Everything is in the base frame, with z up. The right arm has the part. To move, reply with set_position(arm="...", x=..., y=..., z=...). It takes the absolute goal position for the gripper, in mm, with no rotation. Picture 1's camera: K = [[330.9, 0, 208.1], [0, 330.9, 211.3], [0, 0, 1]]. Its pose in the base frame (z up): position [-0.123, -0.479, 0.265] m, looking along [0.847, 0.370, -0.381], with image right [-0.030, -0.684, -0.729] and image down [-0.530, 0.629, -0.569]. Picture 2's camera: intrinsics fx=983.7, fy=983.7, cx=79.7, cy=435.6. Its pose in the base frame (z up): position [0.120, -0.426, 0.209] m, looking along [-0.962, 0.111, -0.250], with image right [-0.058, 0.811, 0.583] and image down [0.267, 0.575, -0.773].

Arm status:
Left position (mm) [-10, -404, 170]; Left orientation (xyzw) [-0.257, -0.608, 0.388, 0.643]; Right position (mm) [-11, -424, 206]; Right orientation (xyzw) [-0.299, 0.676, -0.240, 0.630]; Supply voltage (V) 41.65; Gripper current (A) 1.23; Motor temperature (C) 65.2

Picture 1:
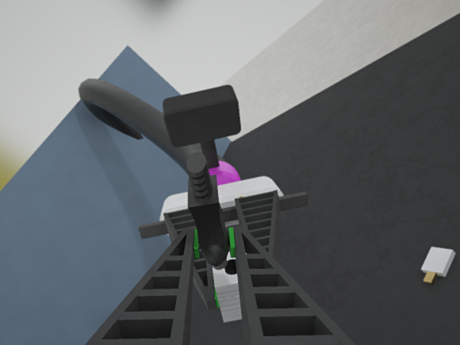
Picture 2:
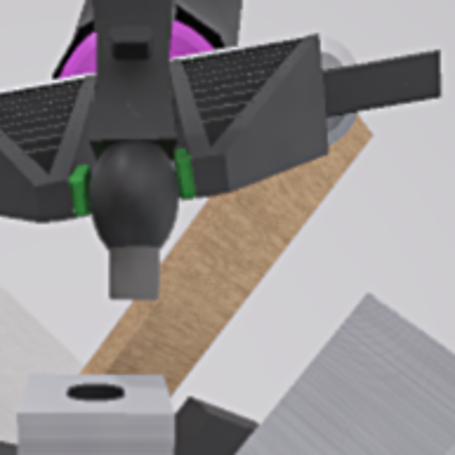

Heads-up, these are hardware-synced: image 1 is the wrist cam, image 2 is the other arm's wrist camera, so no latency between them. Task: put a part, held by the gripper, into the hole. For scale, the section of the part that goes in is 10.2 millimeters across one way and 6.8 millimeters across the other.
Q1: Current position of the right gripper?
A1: [-11, -424, 206]
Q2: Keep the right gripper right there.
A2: set_position(arm="right", x=-11, y=-424, z=206)
